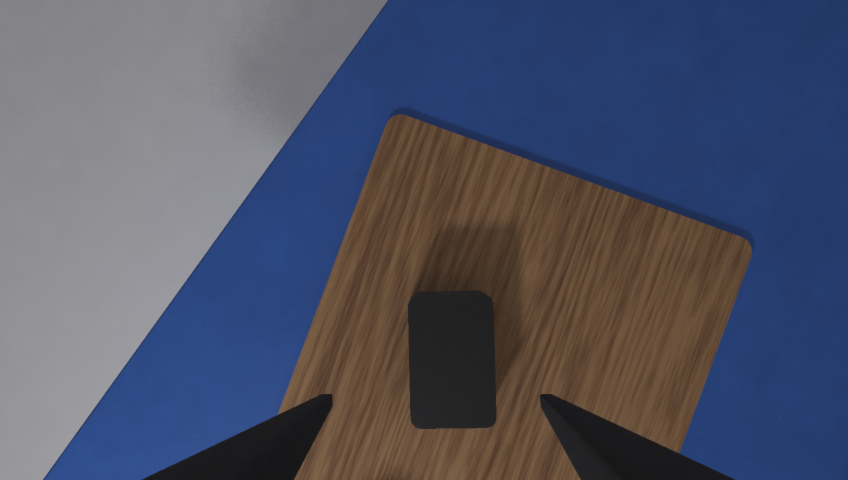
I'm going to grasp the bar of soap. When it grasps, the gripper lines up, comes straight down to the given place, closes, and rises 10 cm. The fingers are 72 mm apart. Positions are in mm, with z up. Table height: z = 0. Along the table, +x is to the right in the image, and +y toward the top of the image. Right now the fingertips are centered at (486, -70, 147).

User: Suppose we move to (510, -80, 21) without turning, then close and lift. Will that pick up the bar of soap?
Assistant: No

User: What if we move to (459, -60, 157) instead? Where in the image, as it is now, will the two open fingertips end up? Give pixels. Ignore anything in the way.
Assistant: (243, 382) and (464, 381)

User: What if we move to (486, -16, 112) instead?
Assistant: (352, 247) and (519, 245)
